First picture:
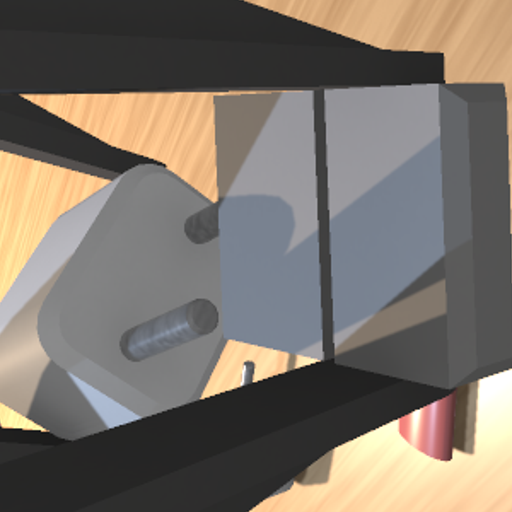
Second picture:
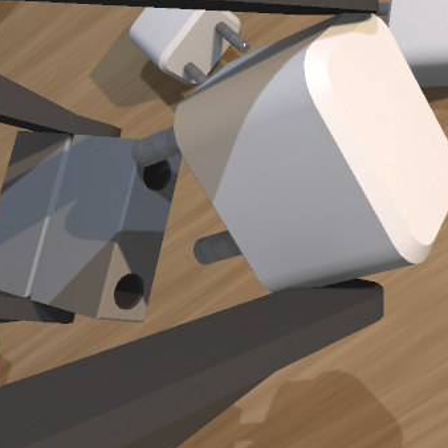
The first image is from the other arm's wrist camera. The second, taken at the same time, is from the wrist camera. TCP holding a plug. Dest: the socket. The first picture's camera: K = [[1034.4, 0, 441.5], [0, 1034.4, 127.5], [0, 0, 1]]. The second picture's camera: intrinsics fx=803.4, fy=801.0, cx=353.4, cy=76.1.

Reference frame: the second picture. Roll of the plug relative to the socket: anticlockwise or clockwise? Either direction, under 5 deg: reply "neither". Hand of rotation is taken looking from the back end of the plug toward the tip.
Anticlockwise
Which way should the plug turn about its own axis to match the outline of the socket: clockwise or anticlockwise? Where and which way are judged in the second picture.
Clockwise
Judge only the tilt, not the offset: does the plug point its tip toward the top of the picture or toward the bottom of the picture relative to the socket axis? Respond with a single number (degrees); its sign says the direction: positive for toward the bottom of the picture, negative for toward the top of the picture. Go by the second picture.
19
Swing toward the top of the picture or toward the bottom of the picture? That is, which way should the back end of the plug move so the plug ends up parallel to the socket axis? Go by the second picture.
Down
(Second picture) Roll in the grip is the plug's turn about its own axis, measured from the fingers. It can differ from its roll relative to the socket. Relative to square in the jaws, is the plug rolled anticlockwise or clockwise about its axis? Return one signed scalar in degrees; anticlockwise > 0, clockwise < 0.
23
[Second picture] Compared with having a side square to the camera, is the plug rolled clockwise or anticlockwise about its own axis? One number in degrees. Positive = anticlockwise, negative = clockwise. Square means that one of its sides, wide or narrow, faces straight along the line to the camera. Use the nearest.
19
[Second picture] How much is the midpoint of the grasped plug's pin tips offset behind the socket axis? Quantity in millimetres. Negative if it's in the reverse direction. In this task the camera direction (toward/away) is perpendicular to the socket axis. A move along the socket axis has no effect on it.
1.0
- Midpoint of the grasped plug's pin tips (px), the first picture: (237, 251)
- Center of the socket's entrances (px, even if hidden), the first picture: (249, 213)
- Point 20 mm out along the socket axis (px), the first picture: (160, 205)
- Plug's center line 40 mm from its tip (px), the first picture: (91, 321)
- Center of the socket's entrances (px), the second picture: (143, 231)
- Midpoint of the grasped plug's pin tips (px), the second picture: (171, 203)
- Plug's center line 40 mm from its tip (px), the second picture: (376, 133)
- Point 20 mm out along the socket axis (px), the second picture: (230, 247)
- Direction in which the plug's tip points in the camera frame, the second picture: [-0.81, 0.32, 0.50]
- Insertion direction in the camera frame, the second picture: [-0.80, 0.00, 0.61]
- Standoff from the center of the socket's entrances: 4.1 mm
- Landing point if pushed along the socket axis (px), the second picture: (154, 201)
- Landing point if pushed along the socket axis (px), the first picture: (256, 253)
